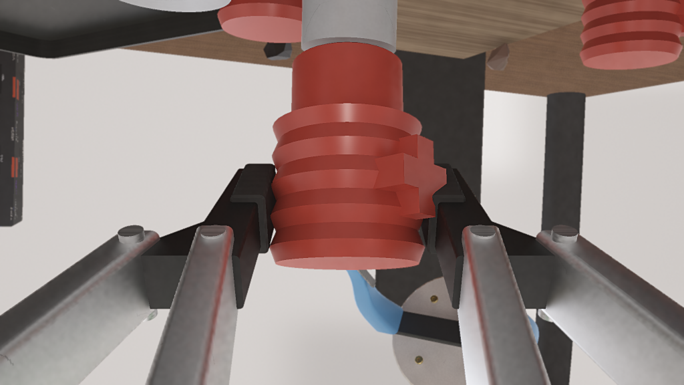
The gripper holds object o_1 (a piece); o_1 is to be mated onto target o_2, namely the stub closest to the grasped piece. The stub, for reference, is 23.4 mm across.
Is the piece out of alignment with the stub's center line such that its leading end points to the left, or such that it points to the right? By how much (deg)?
1.6° left
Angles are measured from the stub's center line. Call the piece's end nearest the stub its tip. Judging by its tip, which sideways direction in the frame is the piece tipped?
Left
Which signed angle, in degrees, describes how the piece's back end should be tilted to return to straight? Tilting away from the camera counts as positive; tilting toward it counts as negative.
+13.1°
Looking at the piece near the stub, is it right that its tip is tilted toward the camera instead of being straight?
No
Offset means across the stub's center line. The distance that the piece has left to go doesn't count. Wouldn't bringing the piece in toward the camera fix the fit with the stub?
Yes
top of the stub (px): [348, 49]
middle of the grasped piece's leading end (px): [347, 67]
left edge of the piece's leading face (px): [292, 66]
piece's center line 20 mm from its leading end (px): [347, 143]
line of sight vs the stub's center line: 76.7°
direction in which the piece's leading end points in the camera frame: [0.00, -0.98, 0.20]
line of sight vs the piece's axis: 65.2°
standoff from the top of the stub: 3.9 mm
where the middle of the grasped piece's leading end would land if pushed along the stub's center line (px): [347, 51]
